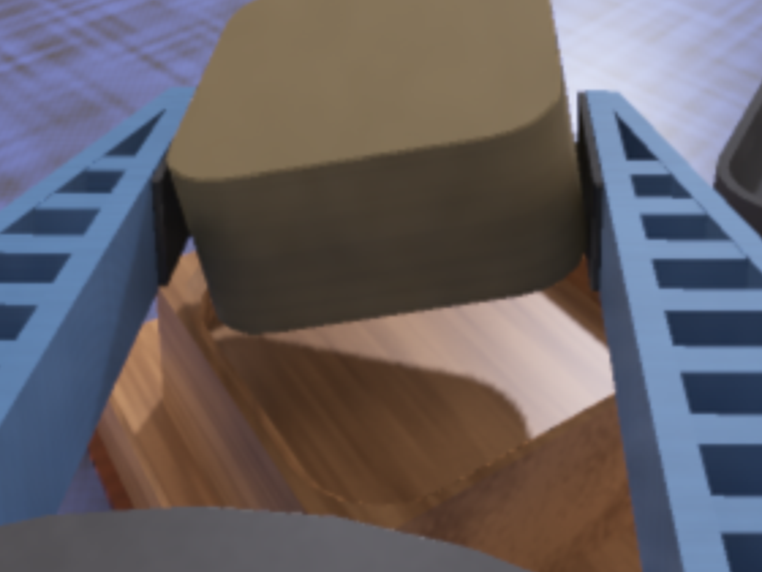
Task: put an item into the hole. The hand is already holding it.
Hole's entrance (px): (427, 300)
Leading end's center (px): (408, 189)
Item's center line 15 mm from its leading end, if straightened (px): (407, 90)
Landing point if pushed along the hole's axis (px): (408, 277)
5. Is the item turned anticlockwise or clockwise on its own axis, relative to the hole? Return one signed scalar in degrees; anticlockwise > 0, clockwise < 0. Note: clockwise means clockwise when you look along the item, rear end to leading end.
-36
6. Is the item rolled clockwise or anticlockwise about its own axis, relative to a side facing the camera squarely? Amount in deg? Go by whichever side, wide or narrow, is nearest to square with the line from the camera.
12 degrees clockwise
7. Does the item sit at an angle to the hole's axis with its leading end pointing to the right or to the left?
Right
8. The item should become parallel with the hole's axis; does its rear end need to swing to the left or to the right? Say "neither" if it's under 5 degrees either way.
Right
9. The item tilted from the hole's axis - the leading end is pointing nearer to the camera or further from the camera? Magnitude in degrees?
5 degrees further
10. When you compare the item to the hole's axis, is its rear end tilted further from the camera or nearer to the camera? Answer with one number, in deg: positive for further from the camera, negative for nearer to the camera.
-5
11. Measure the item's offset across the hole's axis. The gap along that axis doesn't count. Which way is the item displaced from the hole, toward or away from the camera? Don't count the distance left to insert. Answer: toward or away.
away
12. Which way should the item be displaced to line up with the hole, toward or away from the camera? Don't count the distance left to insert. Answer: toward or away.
toward
